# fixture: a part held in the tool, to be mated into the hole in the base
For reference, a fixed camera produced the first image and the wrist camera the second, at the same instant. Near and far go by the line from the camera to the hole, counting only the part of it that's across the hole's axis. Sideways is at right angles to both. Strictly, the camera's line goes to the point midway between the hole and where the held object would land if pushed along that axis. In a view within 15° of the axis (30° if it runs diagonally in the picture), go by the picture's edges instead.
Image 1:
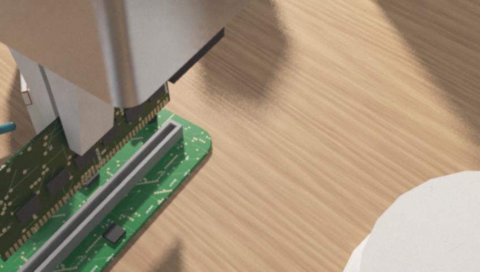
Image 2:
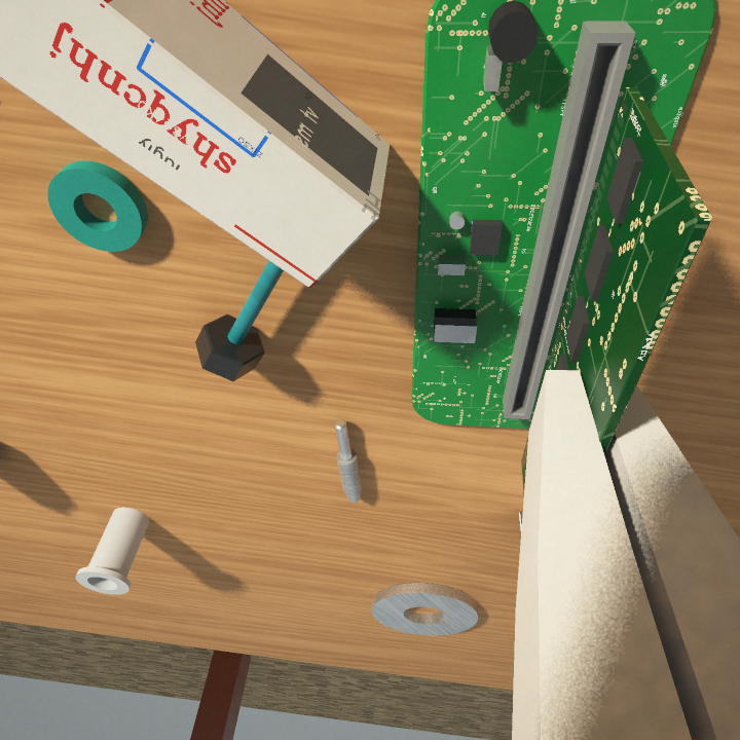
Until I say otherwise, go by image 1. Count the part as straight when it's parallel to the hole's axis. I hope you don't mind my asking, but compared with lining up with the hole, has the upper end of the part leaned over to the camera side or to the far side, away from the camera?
Far side

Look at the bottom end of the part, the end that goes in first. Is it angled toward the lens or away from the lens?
toward

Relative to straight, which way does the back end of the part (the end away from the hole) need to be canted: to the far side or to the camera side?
Camera side
